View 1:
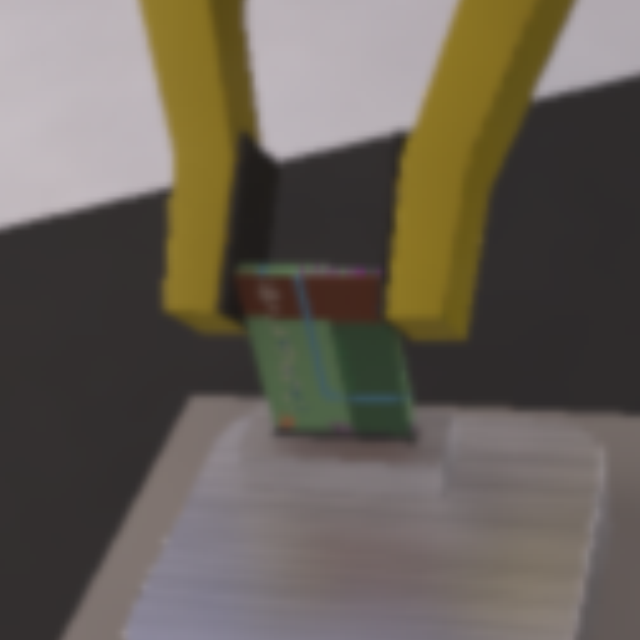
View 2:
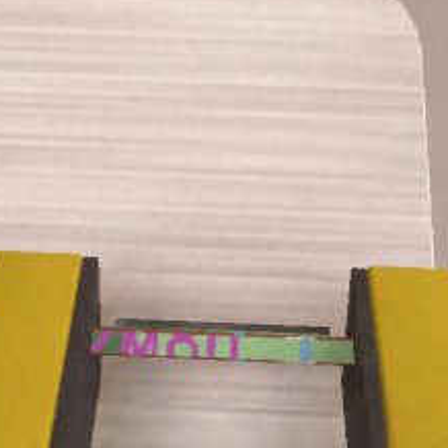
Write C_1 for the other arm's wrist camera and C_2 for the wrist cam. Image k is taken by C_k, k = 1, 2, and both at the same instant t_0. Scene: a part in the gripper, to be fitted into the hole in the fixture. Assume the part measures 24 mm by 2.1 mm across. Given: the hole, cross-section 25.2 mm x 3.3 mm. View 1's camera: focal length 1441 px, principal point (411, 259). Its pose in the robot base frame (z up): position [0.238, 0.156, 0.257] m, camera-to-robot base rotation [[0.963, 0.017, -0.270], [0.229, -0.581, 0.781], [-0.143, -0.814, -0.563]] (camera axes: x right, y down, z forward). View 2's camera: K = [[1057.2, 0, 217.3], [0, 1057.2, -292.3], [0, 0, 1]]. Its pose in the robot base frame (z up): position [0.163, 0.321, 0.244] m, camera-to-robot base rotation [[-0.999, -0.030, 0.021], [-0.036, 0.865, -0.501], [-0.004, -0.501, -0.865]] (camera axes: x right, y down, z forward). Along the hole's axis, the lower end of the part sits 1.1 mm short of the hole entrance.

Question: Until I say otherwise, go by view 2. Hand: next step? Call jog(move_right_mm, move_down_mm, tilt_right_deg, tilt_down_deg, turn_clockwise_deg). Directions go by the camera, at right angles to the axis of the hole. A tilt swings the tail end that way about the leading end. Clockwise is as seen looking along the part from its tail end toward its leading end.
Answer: jog(0.0, -0.2, 0, 0, 0)
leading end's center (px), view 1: (344, 427)
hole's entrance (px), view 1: (345, 432)
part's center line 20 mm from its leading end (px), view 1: (323, 332)
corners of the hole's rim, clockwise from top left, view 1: (277, 422), (421, 429), (416, 443), (271, 435)
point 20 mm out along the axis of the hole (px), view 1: (324, 338)
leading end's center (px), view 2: (222, 340)
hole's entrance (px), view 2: (222, 339)
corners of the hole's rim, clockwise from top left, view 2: (115, 318), (329, 327), (330, 360), (113, 351)
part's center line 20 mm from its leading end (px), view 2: (222, 344)
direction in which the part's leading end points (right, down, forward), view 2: [0.00, 0.50, 0.87]
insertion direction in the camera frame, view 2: [0.00, 0.50, 0.87]
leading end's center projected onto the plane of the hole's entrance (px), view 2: (222, 340)
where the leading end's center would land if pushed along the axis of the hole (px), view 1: (345, 432)
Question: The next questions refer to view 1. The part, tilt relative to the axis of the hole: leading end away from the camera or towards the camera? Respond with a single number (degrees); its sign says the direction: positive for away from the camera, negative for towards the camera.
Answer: 0
